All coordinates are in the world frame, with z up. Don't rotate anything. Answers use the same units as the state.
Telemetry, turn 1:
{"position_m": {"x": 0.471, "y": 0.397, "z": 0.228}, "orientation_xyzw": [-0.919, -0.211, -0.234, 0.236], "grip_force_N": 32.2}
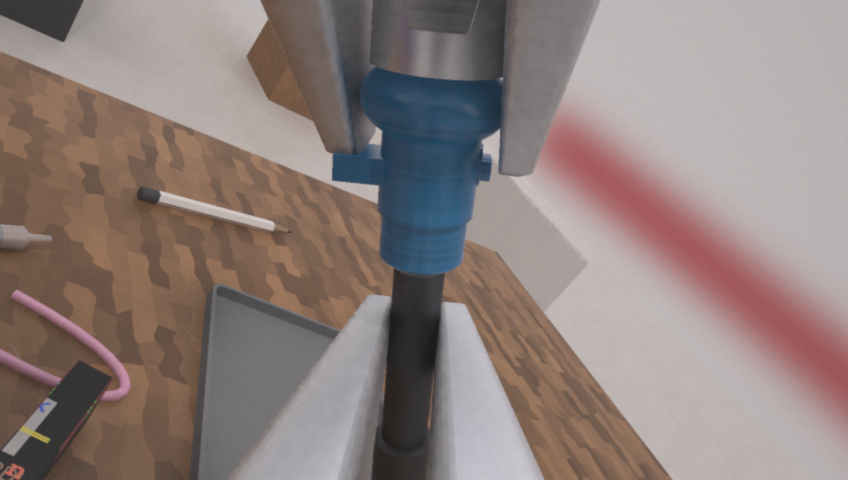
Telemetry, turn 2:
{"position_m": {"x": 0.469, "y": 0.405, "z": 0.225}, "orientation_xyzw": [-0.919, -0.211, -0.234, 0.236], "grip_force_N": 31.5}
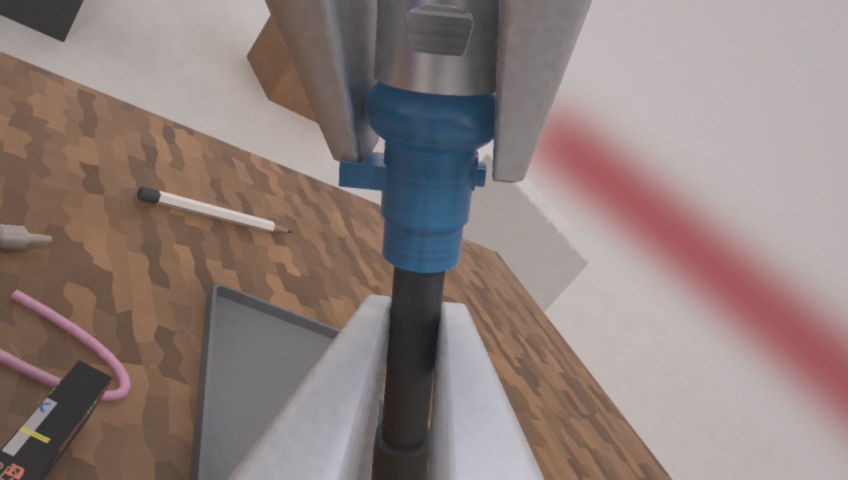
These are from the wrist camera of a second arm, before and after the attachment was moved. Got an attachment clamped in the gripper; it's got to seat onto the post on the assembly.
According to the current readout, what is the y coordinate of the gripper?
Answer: 0.405
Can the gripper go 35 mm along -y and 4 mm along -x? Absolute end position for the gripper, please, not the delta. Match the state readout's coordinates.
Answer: {"x": 0.465, "y": 0.370, "z": 0.225}
